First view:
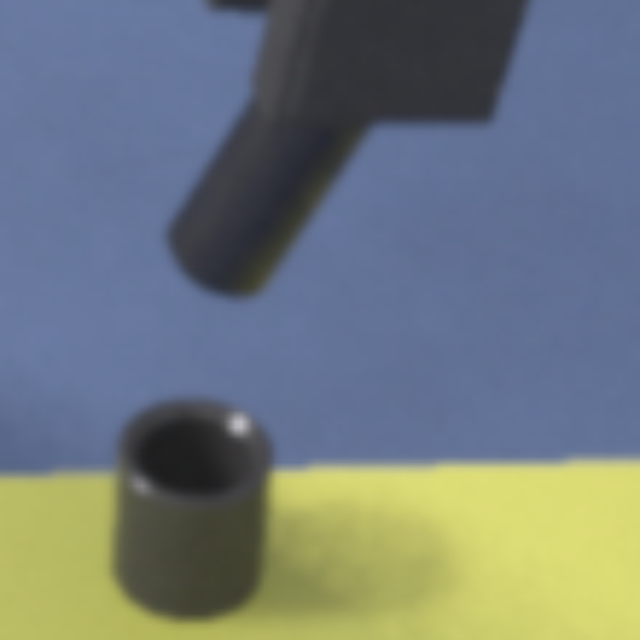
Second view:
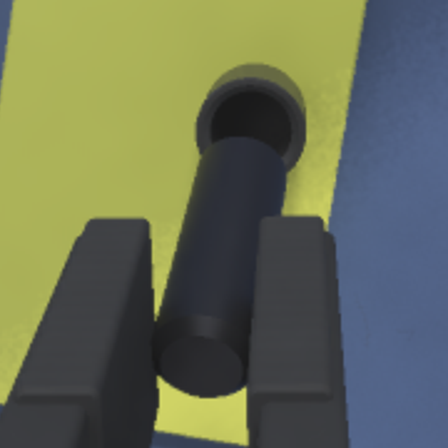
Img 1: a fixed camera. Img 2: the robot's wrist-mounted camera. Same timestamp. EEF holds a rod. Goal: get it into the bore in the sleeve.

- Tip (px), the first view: (210,267)
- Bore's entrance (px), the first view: (195,448)
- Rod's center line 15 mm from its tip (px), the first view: (271,172)
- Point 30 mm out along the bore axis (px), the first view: (211,254)
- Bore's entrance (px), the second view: (250,132)
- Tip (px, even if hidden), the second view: (243,167)
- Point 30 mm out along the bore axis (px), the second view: (242,170)
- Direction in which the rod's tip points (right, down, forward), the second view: [0.10, -0.48, 0.87]
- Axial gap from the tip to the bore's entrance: 28 mm
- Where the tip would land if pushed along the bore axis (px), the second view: (251,133)
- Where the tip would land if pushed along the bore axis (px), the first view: (196,448)

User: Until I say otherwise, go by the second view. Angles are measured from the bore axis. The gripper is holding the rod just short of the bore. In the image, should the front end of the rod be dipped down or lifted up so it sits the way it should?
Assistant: down

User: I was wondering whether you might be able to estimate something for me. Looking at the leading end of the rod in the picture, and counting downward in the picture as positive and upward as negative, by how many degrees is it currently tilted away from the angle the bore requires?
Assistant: -23°
